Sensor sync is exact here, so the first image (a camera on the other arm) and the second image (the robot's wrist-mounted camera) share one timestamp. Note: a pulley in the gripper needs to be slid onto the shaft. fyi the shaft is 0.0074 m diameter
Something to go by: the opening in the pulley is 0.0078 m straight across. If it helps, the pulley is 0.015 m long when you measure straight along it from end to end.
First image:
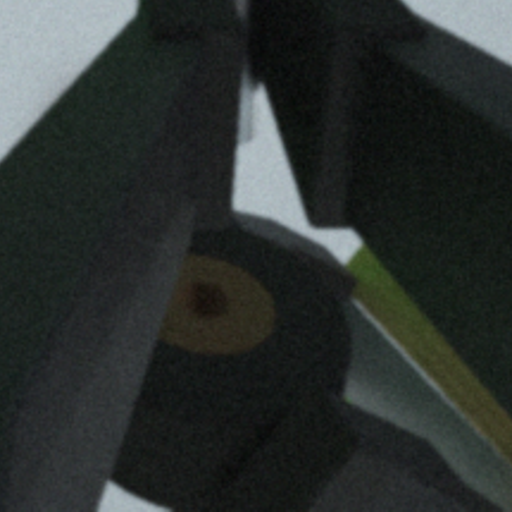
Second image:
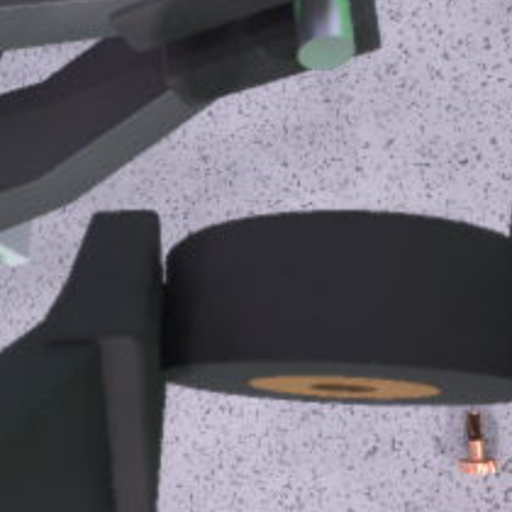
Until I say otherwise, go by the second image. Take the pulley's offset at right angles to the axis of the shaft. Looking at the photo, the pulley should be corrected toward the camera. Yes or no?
Yes
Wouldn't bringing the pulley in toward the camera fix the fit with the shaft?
Yes
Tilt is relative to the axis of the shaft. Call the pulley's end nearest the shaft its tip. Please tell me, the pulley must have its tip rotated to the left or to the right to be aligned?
To the left.
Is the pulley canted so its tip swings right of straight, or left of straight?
Right
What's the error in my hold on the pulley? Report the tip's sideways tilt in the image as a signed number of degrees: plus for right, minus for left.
7°
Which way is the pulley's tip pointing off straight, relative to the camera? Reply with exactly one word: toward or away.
toward
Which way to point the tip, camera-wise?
Away from the camera.
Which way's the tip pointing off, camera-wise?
Toward the camera.
